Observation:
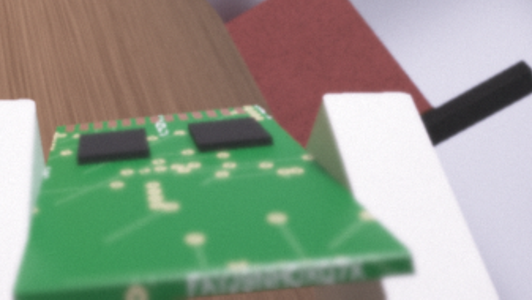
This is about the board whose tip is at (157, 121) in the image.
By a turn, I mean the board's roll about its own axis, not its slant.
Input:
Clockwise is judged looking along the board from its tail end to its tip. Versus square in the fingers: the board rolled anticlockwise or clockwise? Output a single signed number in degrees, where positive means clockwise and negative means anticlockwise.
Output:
-5
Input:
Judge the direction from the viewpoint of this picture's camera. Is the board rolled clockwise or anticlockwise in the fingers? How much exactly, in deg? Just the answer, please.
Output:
5° anticlockwise
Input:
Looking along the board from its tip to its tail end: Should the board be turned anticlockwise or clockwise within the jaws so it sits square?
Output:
anticlockwise
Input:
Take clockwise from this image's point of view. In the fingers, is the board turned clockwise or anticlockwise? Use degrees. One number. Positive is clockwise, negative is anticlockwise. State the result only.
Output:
-5
